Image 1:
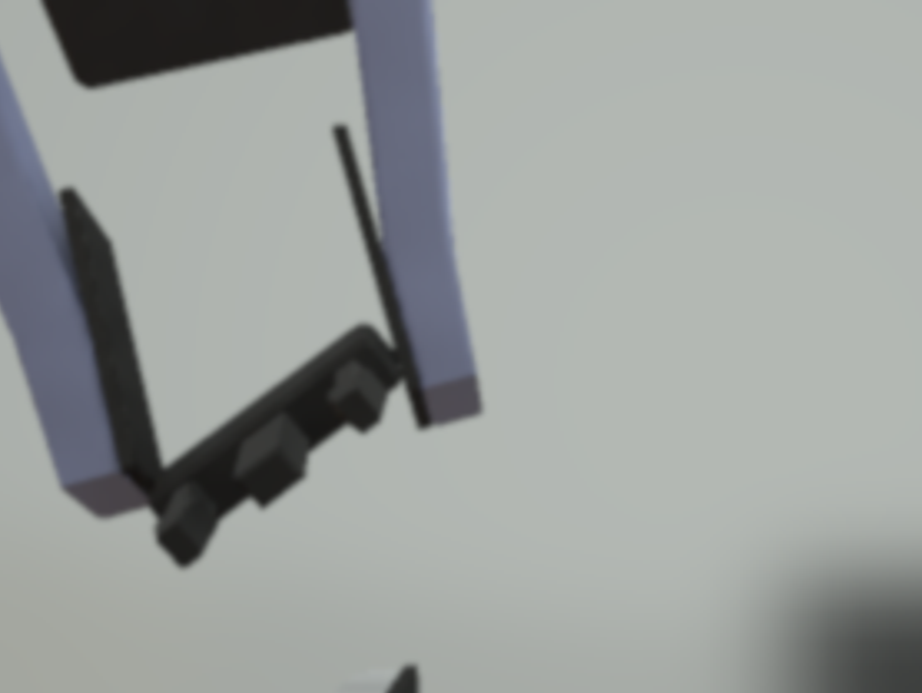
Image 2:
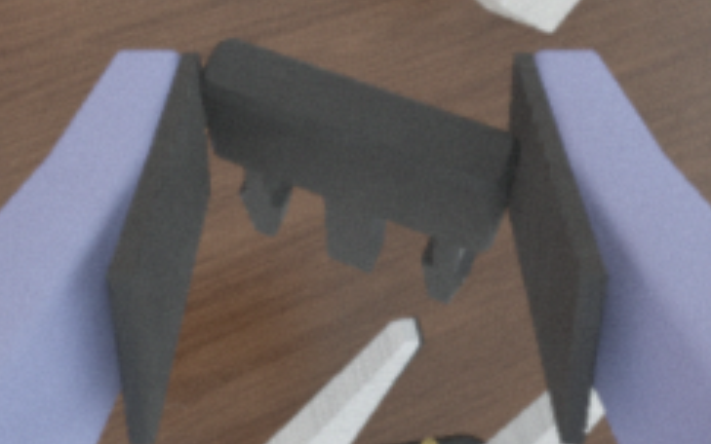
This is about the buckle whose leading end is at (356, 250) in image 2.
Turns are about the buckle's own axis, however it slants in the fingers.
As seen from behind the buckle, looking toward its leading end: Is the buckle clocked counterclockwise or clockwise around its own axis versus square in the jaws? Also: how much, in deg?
22 deg clockwise
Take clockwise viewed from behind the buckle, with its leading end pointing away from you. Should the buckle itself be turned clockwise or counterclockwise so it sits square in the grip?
counterclockwise
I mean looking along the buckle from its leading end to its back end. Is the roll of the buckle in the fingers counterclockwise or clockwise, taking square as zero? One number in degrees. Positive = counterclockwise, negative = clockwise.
22
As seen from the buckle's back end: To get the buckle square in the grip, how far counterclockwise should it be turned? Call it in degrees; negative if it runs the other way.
22
